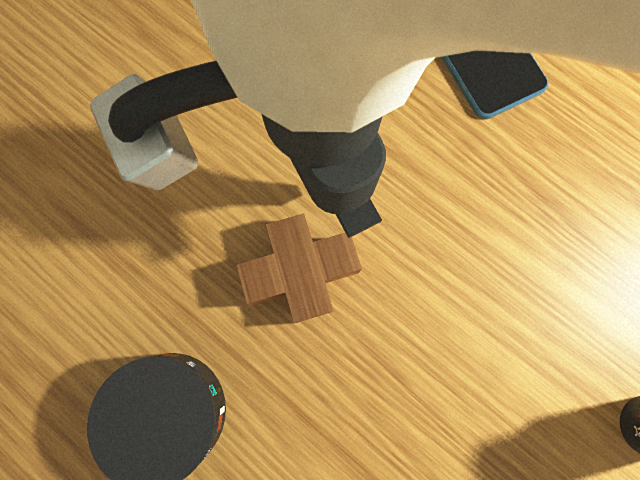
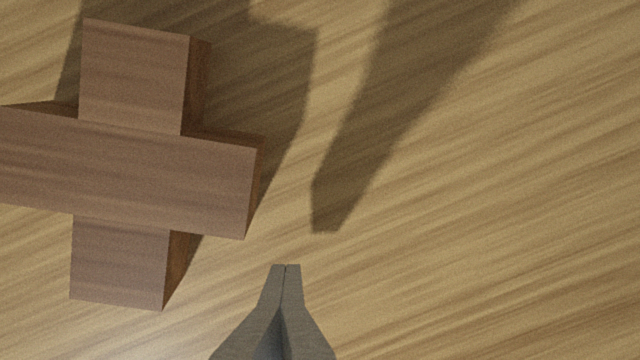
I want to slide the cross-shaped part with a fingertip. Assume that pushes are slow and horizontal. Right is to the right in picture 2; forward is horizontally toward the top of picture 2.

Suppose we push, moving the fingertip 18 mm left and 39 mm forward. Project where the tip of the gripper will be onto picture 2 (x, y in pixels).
(230, 179)

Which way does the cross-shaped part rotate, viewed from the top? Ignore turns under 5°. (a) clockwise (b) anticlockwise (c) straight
b
